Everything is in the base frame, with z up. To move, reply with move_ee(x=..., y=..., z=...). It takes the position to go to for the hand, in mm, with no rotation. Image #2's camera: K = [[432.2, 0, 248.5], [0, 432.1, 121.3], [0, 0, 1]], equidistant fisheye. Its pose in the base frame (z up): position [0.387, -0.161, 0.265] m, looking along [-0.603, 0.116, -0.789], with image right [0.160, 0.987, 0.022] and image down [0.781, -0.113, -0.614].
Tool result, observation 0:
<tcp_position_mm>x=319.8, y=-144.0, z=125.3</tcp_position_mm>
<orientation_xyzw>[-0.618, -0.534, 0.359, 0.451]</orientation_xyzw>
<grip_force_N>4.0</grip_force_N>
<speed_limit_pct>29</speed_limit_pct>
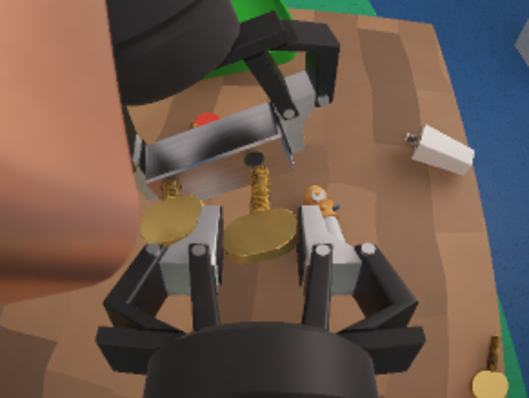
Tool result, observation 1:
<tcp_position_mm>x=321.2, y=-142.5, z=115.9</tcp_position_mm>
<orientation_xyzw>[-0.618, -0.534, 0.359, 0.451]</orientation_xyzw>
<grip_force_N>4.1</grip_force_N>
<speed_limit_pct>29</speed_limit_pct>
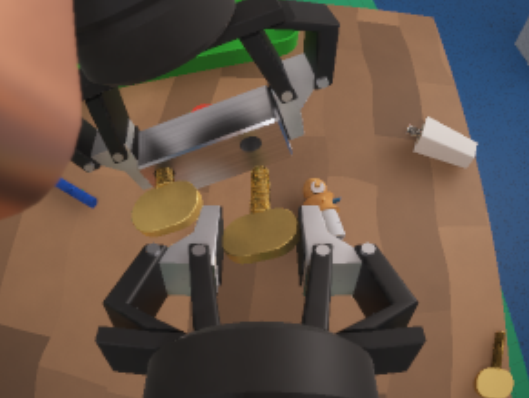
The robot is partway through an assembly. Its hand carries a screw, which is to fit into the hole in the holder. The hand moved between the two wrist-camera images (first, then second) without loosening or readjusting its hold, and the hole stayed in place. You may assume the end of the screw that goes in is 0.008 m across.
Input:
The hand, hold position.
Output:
move_ee(x=321.2, y=-142.5, z=115.9)
